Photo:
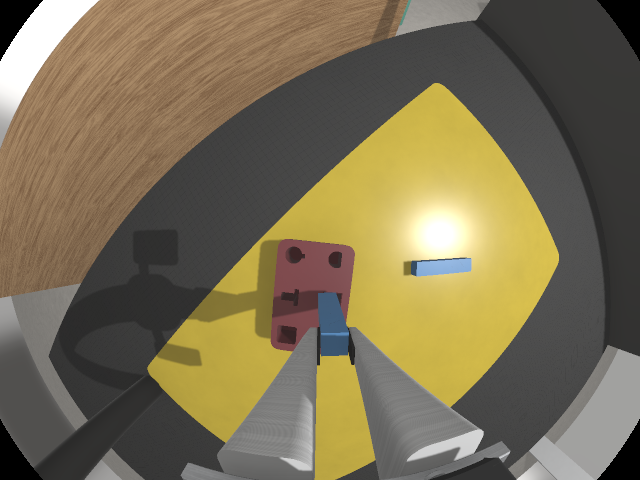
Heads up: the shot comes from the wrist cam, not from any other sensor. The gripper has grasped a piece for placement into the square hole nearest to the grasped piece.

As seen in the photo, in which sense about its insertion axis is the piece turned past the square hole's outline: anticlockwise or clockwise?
anticlockwise
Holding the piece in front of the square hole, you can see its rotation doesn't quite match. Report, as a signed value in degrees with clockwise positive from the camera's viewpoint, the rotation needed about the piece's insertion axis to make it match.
+6 degrees
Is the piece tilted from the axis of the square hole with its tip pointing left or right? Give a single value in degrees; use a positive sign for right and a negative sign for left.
-1
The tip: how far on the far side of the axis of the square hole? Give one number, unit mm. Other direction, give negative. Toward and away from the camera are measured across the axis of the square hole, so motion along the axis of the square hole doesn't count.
-5
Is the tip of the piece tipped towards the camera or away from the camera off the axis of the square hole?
Towards
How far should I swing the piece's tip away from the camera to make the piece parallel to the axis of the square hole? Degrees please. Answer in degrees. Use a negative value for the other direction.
5
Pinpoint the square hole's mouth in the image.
(331, 301)
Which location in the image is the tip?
(326, 301)
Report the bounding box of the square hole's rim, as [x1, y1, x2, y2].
[322, 292, 341, 310]
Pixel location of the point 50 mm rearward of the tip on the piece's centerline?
(330, 322)
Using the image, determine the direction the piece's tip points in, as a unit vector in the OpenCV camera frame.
[-0.03, -0.08, 1.00]
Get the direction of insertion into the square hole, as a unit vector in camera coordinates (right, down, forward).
[0.00, 0.00, 1.00]
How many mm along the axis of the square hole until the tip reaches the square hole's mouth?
Unclear at this size: roughly 8 to 33 mm. A closer look would help.
